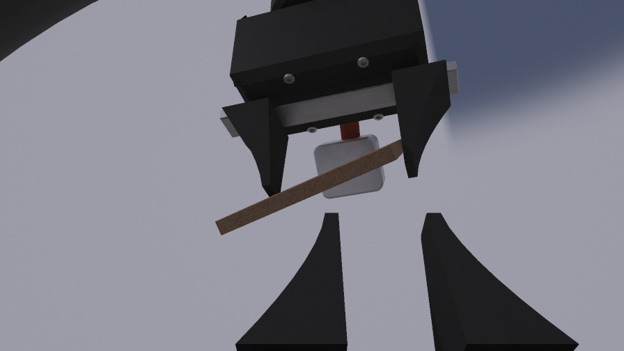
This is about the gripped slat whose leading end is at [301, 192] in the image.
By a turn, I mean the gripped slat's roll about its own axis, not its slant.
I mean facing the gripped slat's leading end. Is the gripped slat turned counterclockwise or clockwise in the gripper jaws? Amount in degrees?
14° counterclockwise
